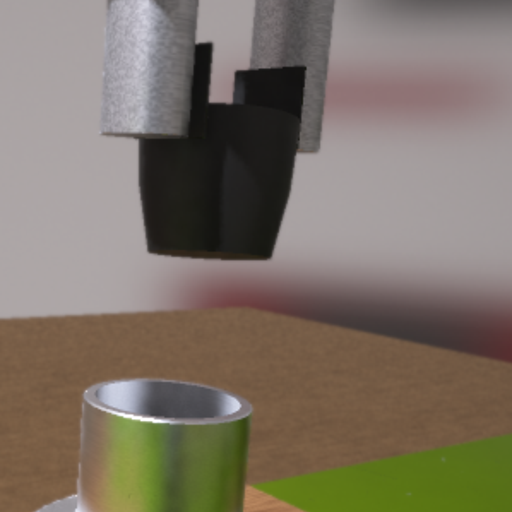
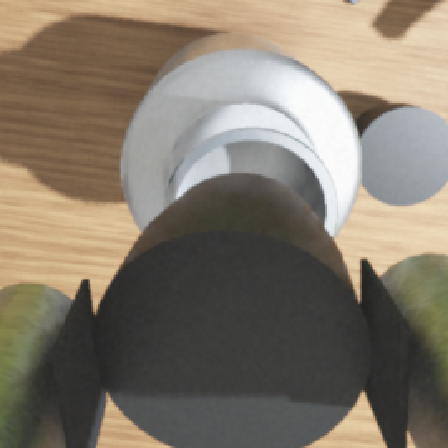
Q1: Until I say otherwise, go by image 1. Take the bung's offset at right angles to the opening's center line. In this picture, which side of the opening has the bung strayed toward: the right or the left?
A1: It has strayed toward the right.
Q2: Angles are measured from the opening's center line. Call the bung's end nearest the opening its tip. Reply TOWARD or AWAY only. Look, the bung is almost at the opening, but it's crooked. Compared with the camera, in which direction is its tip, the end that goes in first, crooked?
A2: TOWARD
